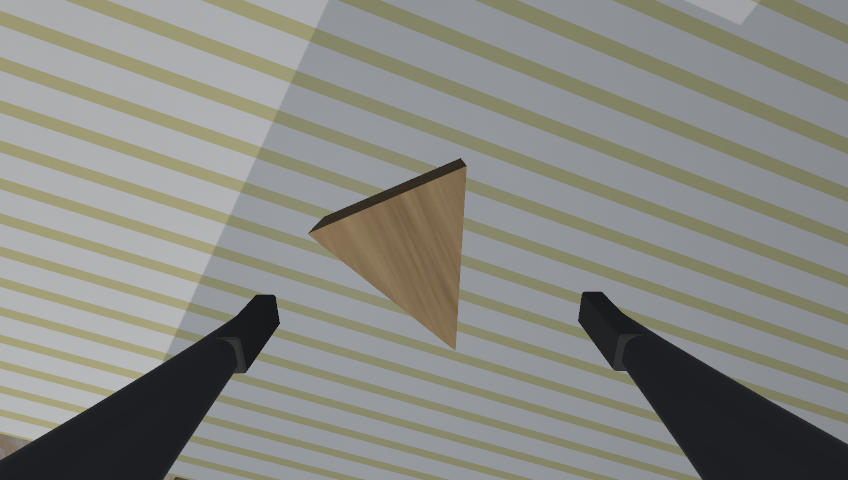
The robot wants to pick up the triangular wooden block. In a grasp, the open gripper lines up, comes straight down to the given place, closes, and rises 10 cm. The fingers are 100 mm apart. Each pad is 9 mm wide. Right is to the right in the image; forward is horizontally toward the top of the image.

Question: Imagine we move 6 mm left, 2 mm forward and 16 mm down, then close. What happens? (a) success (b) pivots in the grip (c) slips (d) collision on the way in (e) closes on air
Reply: a

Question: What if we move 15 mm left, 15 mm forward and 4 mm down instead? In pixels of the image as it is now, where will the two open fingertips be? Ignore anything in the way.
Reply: (231, 263) and (534, 260)

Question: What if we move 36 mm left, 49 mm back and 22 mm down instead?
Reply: (229, 382) and (459, 380)

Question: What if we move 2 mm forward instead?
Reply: (277, 303) and (580, 300)
